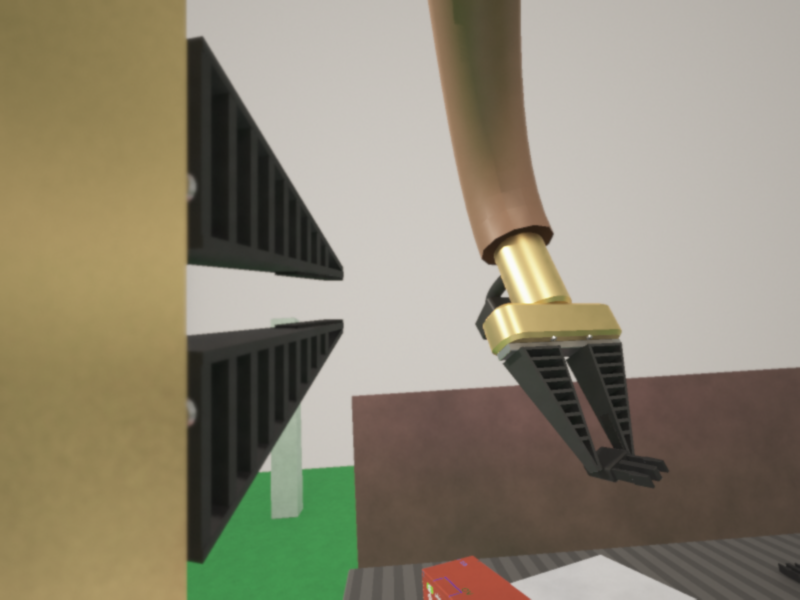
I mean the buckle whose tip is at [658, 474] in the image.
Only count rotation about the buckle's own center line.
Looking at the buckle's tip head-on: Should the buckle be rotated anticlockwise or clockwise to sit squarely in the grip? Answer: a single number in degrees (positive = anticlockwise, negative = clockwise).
-26
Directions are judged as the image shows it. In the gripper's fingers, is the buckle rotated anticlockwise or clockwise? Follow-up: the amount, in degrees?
Anticlockwise, 26°
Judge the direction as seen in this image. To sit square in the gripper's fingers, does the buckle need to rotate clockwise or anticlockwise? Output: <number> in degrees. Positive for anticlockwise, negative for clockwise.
-26
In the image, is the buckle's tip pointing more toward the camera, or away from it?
Toward
